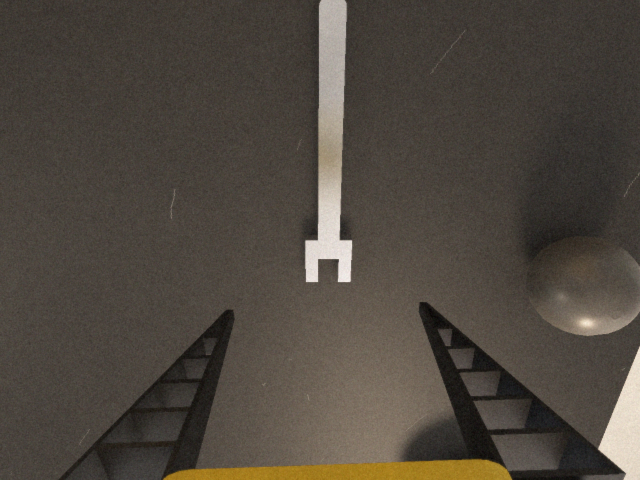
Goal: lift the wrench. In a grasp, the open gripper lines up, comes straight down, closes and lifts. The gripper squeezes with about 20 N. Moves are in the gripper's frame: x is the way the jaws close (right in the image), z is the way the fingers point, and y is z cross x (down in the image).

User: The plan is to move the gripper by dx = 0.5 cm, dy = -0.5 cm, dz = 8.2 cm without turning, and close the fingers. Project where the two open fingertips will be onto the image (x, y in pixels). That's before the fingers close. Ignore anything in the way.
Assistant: (266, 227) and (396, 222)

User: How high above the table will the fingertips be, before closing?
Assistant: 1.0 cm

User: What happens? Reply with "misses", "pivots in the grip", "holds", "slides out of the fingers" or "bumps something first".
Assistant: misses

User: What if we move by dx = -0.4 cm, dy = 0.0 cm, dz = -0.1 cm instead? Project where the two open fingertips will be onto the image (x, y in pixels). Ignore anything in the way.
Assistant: (225, 315) and (410, 308)

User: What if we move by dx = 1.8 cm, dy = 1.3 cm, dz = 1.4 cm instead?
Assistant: (278, 317) and (446, 310)
